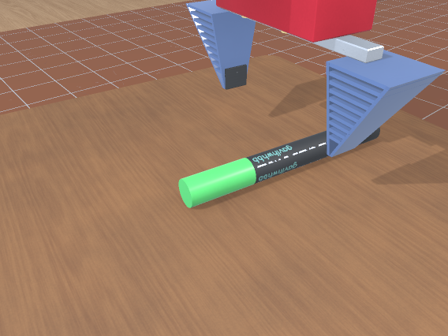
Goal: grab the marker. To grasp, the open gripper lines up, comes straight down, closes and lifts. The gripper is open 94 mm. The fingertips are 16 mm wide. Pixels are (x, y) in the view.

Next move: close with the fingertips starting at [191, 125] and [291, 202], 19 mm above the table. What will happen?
The fingers miss it, and close on air.
